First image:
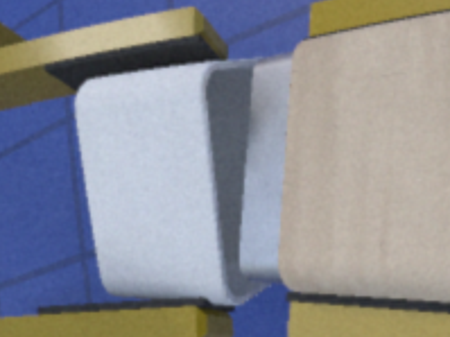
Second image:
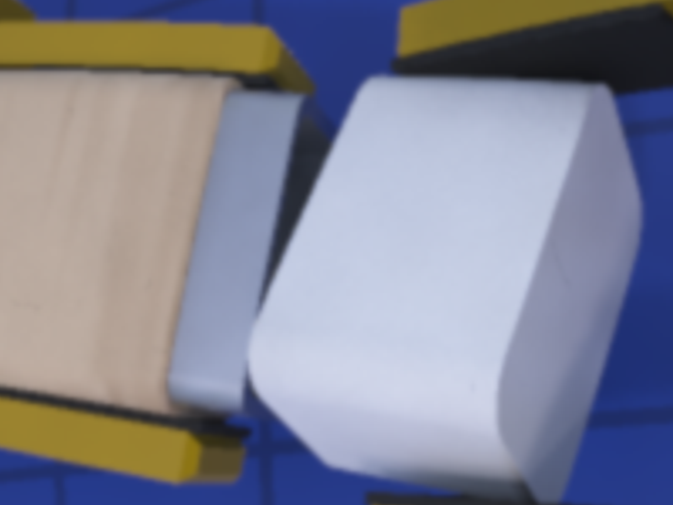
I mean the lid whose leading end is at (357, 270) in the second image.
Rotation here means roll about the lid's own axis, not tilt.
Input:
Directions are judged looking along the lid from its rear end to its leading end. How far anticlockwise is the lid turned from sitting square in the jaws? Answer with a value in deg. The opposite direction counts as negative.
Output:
-22
